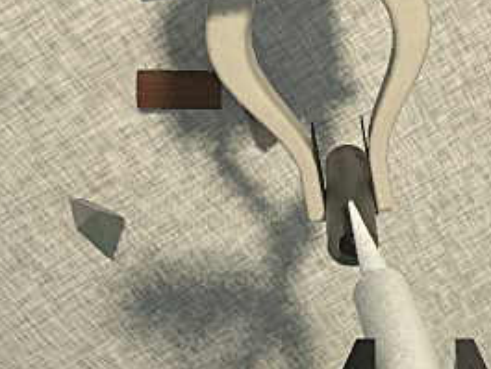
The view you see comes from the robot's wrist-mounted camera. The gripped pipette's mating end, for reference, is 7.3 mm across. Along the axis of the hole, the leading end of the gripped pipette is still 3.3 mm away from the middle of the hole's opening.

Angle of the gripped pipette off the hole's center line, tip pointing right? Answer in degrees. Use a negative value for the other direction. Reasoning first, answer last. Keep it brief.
Tip at (350, 203)
50 mm back along its center line: (386, 309)
If it were straight, that would be at (358, 312)
The difference has a component of 28.4 px right
At about 4.62 px/mm, that's 28.4 / 4.62 = 6.1 mm
Its tail end leans asin(6.1 / 50) = 7° that way, so its tip points left
=> -7
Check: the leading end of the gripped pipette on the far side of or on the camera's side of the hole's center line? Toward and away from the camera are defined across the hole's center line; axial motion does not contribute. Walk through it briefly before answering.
Tip at (350, 203), hole at (352, 244)
Gap along the axis ≈ 3.3 mm
Pushed straight in, it lands at (350, 197)
Its miss has a component of 47.1 px towards the camera
Scale that way ≈ 3.18 px/mm
Offset = 47.1 / 3.18 = 14.8 mm
=> camera's side
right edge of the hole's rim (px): (366, 243)
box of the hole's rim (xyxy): [338, 232, 366, 256]
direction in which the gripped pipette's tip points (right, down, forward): [-0.22, -0.42, 0.88]
